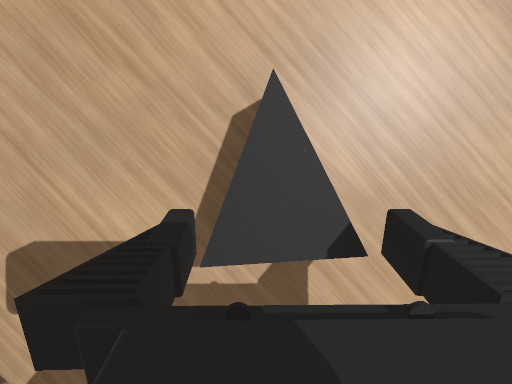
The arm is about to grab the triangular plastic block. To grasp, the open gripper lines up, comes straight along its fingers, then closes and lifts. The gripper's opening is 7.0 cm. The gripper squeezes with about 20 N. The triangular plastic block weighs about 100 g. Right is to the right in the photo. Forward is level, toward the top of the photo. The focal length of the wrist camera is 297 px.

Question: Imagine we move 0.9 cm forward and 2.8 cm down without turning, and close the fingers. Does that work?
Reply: Yes
